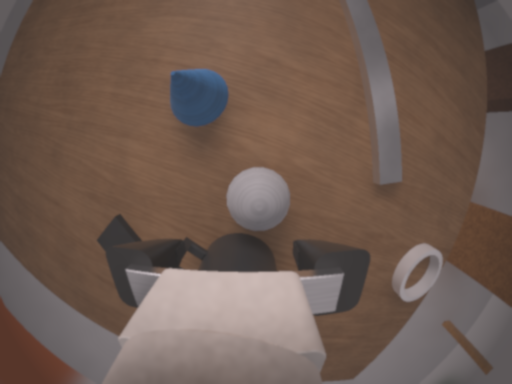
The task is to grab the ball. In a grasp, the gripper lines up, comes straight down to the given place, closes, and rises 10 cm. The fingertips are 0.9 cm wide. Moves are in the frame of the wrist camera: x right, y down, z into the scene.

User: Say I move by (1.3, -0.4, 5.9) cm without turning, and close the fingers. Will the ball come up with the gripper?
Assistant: No
